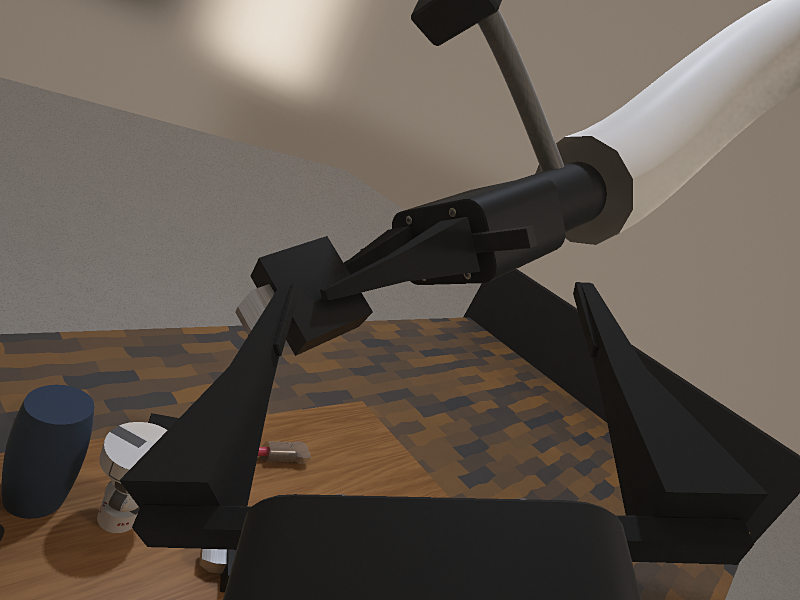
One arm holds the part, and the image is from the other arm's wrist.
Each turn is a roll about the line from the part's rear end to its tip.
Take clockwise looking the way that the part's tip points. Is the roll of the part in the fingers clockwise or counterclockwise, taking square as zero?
Clockwise

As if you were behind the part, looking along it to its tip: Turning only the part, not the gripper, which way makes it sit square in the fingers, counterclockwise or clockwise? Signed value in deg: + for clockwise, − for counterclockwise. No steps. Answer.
-28

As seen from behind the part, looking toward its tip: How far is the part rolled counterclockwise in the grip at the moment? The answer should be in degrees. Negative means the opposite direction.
-28

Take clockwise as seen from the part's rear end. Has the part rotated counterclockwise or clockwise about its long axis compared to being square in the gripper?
Clockwise
